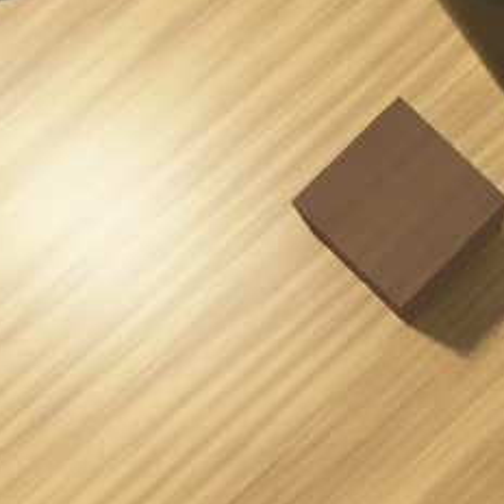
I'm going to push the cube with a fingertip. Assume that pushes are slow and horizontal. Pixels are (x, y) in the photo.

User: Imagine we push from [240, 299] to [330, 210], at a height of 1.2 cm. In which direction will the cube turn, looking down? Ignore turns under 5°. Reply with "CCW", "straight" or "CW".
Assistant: CW
